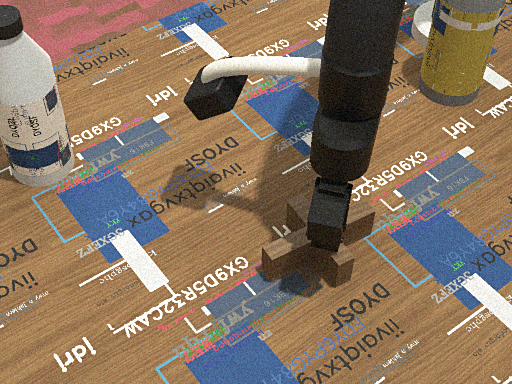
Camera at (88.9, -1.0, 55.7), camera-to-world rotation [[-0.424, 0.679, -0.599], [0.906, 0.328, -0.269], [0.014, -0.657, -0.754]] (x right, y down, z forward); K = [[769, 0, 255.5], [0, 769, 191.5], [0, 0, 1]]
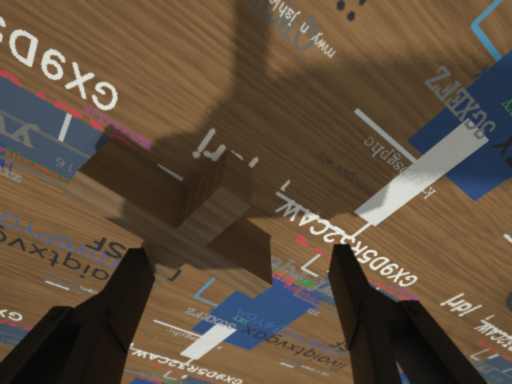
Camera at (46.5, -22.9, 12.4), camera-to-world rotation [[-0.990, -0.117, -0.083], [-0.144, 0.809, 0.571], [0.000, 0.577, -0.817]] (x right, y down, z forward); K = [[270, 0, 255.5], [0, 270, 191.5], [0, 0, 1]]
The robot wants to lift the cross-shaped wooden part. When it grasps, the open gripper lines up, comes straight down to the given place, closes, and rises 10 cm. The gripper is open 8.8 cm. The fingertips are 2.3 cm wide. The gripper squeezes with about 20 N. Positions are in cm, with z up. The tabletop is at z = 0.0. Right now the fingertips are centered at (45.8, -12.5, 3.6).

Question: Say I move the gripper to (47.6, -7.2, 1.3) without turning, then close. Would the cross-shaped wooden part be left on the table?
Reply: Yes.

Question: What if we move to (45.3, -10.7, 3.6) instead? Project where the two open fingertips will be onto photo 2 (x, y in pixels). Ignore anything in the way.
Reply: (162, 288) and (329, 285)

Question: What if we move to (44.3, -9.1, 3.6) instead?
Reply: (182, 306) and (338, 304)

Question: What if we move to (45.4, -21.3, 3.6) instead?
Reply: (141, 78) and (431, 69)

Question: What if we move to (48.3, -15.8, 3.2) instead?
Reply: (87, 200) and (293, 195)
